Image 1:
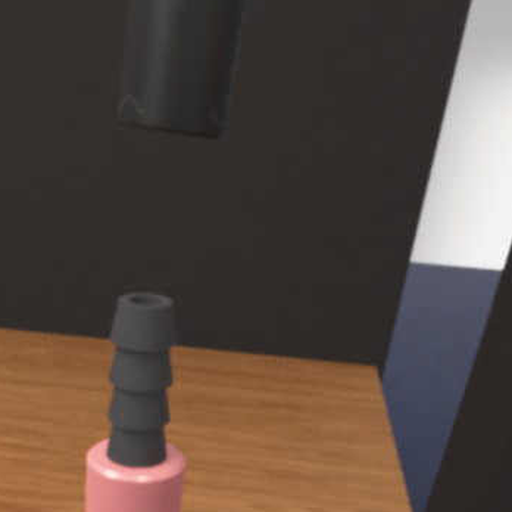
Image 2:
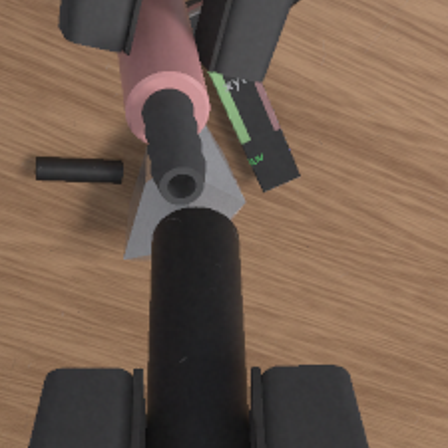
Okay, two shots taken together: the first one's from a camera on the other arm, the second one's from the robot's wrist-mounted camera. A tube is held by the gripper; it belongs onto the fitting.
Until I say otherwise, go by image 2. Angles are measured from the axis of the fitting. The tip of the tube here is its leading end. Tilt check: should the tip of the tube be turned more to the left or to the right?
left

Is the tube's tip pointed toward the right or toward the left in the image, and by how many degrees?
Toward the right, 6°

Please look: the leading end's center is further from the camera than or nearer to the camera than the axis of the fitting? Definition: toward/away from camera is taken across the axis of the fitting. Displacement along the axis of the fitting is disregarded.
nearer

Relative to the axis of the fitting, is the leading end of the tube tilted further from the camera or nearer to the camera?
nearer

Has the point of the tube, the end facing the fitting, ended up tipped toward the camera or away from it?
Toward the camera
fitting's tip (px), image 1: [145, 300]
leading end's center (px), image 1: [169, 132]
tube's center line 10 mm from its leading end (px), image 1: [185, 22]
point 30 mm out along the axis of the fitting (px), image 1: [162, 9]
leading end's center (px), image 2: [195, 240]
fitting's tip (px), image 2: [181, 186]
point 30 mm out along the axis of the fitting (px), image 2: [206, 318]
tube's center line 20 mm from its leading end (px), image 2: [196, 347]
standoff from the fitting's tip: 19.0 mm
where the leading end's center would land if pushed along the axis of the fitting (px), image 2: [180, 161]
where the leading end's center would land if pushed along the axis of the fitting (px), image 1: [157, 310]

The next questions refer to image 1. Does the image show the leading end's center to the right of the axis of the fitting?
yes

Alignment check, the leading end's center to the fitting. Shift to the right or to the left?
left

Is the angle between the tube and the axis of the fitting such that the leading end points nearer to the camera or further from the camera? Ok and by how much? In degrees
5 degrees nearer

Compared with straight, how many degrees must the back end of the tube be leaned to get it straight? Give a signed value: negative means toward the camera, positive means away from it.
-5°
